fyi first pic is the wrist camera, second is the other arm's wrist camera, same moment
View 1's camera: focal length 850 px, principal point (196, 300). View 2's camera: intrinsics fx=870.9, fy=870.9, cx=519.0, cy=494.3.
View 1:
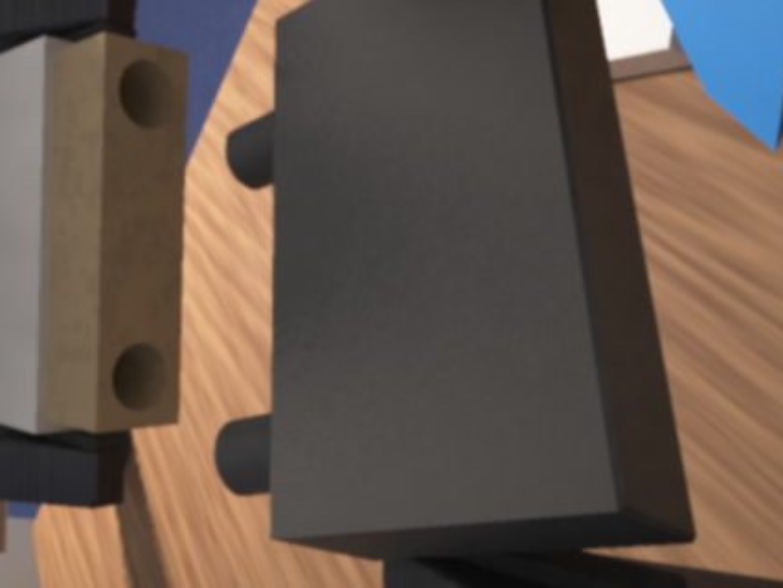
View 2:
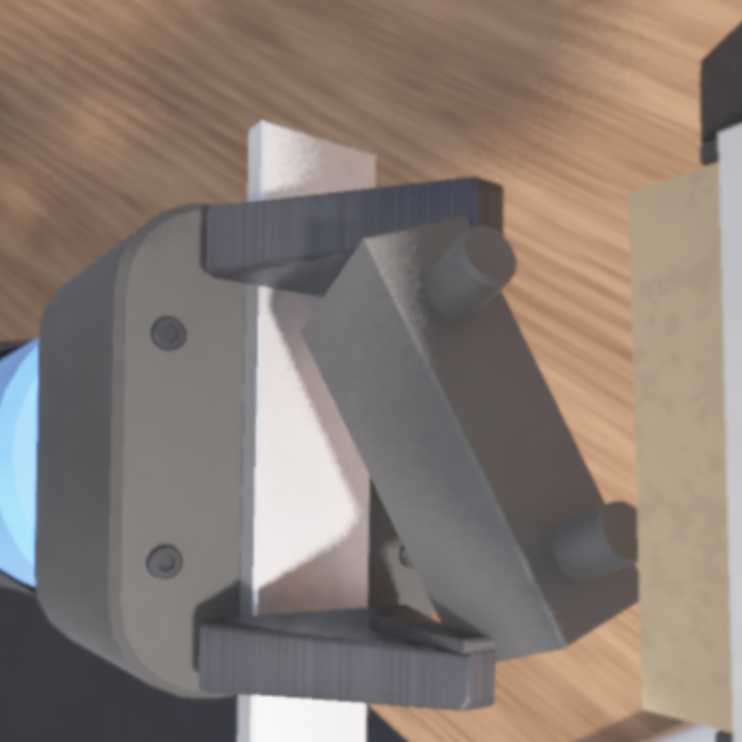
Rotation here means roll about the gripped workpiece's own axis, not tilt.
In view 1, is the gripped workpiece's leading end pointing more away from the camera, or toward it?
away
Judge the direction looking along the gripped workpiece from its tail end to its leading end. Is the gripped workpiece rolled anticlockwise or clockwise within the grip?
clockwise
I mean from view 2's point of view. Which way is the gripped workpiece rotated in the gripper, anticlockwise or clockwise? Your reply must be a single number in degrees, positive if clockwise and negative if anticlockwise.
-23
